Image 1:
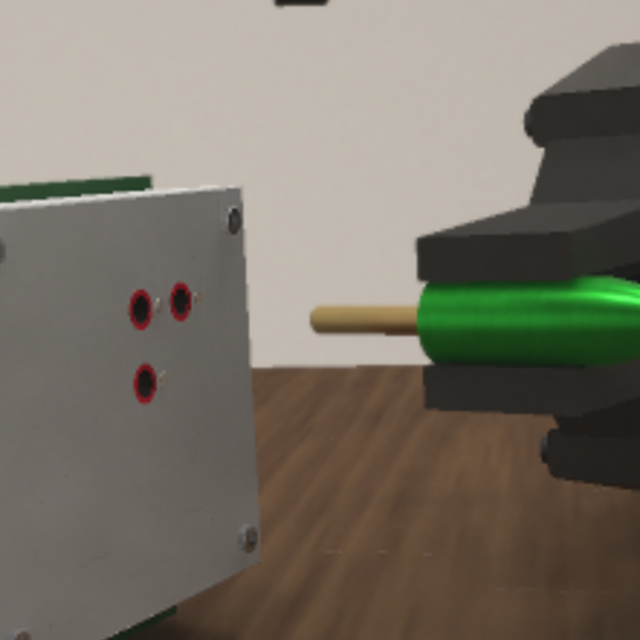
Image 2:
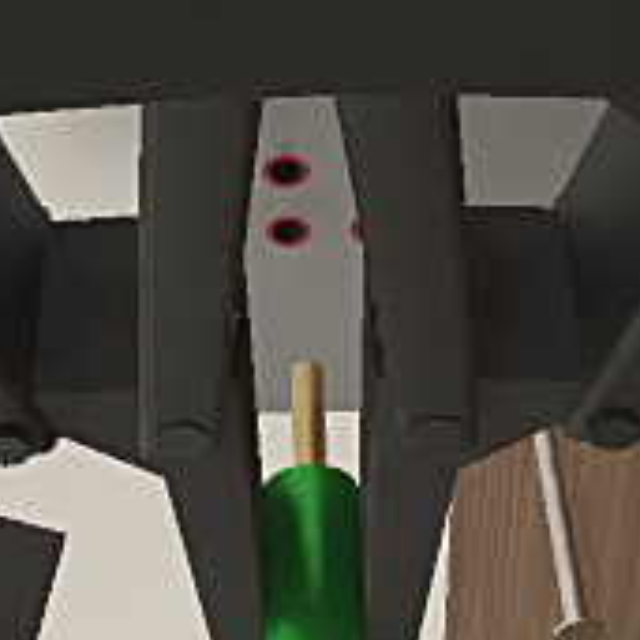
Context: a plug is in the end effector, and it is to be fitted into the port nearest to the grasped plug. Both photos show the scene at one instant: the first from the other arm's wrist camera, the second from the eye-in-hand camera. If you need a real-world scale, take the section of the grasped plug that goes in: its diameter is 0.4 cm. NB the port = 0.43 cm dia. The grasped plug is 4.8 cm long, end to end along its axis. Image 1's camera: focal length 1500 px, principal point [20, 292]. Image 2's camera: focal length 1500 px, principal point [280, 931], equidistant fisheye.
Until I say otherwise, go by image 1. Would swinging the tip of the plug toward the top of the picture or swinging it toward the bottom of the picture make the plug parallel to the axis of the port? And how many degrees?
0 deg

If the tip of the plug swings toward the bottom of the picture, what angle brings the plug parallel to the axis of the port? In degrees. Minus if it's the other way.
0
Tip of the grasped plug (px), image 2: [307, 367]
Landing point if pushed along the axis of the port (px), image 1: [152, 318]
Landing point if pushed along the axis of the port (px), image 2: [300, 215]
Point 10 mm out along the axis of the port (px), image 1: [198, 310]
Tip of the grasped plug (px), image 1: [314, 320]
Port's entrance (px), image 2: [288, 231]

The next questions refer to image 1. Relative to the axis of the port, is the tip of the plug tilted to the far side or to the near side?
Far side

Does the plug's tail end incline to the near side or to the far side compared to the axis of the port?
Near side
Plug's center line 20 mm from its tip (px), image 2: [311, 504]
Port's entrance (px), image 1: [140, 309]
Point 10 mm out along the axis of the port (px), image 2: [290, 284]
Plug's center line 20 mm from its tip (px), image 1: [450, 320]

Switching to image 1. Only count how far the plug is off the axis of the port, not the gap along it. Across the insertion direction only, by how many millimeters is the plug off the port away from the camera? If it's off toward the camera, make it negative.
+3 mm

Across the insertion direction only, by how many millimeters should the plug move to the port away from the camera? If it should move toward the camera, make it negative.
-3 mm

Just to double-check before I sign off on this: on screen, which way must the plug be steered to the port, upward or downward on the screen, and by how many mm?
Upward, 1 mm

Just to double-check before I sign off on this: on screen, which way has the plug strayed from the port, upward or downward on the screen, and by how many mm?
Downward, 1 mm
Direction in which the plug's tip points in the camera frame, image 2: [-0.01, -0.96, 0.28]
